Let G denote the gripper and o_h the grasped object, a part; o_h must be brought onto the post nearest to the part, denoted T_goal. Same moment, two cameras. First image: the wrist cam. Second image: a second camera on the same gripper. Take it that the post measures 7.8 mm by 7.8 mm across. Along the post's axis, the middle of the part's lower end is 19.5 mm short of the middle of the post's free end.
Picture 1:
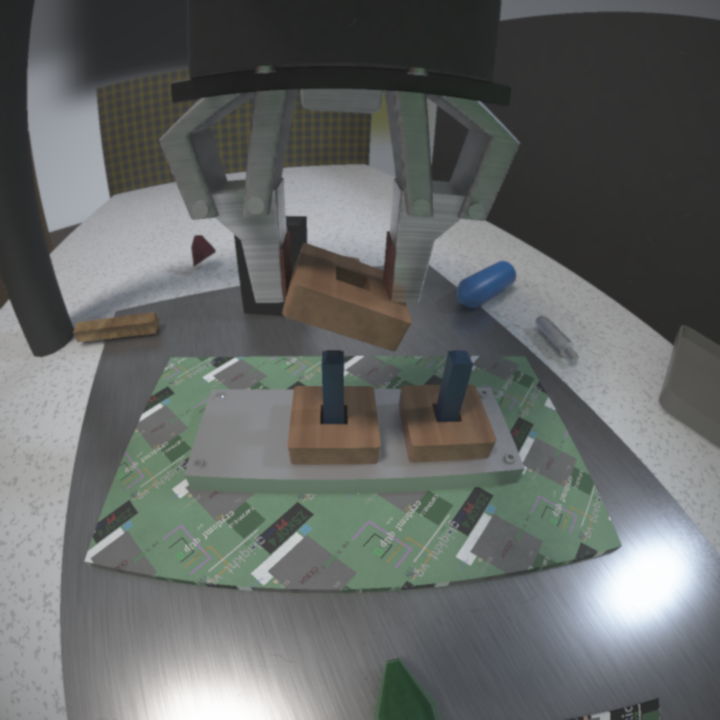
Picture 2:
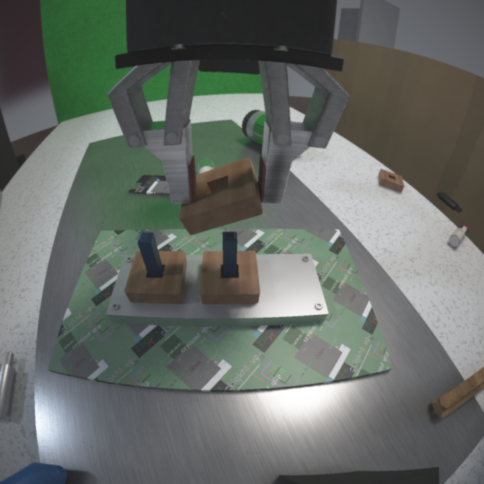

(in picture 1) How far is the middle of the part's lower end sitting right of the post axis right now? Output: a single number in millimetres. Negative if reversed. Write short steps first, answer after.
Bottom at (340, 306), post at (332, 353)
Gap along the axis ≈ 19.5 mm
Pushed straight on, it lands at (340, 355)
Its miss has a component of 7.3 px right
Scale that way ≈ 2.88 px/mm
Offset = 7.3 / 2.88 = 2.5 mm
Answer: +2.5
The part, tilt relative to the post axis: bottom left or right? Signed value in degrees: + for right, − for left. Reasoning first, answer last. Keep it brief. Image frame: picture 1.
Bottom at (340, 306)
10 mm back along its center line: (352, 279)
If it were straight, that would be at (340, 277)
The difference has a component of 11.7 px right
At about 3.29 px/mm, that's 11.7 / 3.29 = 3.6 mm
Its tail end leans asin(3.6 / 10) = 21° that way, so its bottom points left
Answer: -21
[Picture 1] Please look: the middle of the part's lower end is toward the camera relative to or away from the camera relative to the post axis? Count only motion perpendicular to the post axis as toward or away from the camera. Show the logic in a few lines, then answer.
Picture 1: bottom at (340, 306), post at (332, 353)
Picture 2: bottom at (225, 202), post at (229, 234)
Let g be the gap along the axis, d the offset away from picture 1's camera, and s the offset to the right in picture 1
s ≈ 2.5 mm
In picture 1 it looks 14.9 mm out along the axis: 0.81 g + 0.59 d - 0.01 s = 14.9
In picture 2 it looks 15.5 mm out along the axis: 0.75 g - 0.66 d - 0.01 s = 15.5
Solving: g = 19.5 mm, d = -1.4 mm
Answer: Toward
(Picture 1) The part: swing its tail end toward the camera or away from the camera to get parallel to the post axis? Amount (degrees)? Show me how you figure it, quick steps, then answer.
Bottom at (340, 306)
10 mm back along its center line: (352, 279)
If it were straight, that would be at (340, 277)
The difference has a component of 0.4 px away from the camera
At about 1.38 px/mm, that's 0.4 / 1.38 = 0.3 mm
Its tail end leans asin(0.3 / 10) = 2° that way, so its bottom points toward the camera
Answer: 2° toward
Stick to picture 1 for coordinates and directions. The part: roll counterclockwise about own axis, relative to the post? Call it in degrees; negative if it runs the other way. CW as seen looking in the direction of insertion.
0
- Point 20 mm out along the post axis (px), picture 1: (332, 303)
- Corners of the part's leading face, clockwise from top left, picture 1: (293, 268), (384, 299), (396, 353), (281, 316)
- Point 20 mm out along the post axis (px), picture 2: (230, 202)
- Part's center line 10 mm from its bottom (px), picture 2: (217, 185)
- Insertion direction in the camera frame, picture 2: [-0.04, 0.71, 0.70]
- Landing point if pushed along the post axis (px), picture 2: (225, 232)
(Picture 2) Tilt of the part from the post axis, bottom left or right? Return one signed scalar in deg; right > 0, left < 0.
+21
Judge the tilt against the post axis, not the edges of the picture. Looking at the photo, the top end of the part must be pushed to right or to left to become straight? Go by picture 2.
right
